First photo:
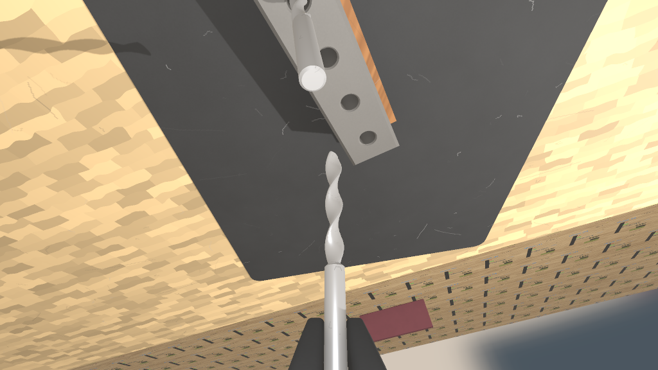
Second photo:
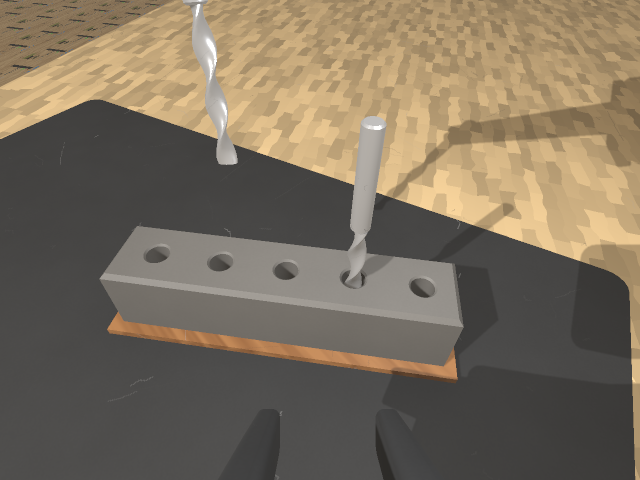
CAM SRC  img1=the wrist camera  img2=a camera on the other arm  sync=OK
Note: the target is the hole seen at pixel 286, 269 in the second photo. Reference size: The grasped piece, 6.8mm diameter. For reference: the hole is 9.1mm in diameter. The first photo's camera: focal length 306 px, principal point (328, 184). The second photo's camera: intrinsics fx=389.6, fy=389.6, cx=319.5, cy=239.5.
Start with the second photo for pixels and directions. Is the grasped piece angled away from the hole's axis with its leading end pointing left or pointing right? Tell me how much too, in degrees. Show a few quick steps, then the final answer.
Leading end at (228, 163)
30 mm back along its center line: (209, 68)
If it were straight, that would be at (213, 74)
The difference has a component of 4.8 px left
At about 3.47 px/mm, that's 4.8 / 3.47 = 1.4 mm
Its back end leans asin(1.4 / 30) = 3° that way, so its leading end points right
=> 3° right
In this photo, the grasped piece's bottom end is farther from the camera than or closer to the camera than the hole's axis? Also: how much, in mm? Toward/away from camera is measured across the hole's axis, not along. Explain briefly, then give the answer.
The second photo: leading end at (228, 163), hole at (286, 269)
The first photo: leading end at (333, 156), hole at (327, 58)
Let g be the gap along the axis, d the offset away from the second photo's camera, and s the offset to the right in the second photo
s ≈ -16.3 mm
In the second photo it looks 37.5 mm out along the axis: 0.66 g + 0.75 d + 0.06 s = 37.5
In the first photo it looks -8.5 mm across the axis (right is positive): -0.87 d - 0.49 s = -8.5
Solving: g = 36.8 mm, d = 19.0 mm
=> 19.0 mm farther
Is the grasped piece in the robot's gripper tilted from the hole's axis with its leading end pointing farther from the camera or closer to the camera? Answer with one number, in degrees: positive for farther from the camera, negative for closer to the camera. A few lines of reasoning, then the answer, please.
If it were straight, the grasped piece would be seen about 57° from end-on
It's seen about 70° from end-on
Its back end leans 70 - 57 = 13° farther from the camera, so its leading end points closer to the camera
=> -13
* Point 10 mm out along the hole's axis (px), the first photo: (330, 68)
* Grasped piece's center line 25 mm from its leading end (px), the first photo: (334, 208)
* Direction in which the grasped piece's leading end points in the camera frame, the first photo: [0.00, -0.84, 0.54]
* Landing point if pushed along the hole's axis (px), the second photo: (240, 239)
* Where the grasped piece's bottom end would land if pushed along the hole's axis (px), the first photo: (323, 107)
